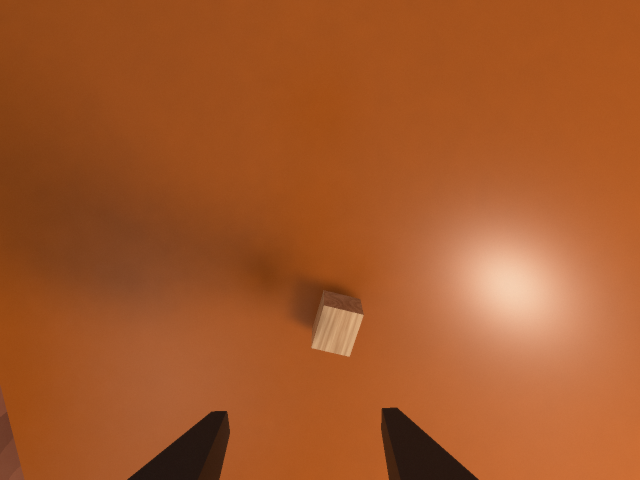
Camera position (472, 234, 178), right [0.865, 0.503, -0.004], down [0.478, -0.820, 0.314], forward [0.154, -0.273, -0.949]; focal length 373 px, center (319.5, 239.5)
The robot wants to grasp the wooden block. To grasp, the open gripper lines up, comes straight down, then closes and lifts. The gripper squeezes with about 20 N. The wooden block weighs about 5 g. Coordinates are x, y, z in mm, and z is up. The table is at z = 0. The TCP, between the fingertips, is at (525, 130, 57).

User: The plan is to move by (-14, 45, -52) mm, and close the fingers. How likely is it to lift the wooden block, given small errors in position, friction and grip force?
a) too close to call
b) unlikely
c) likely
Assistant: b

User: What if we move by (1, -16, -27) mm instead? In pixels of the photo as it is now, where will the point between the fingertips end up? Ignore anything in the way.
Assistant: (292, 401)
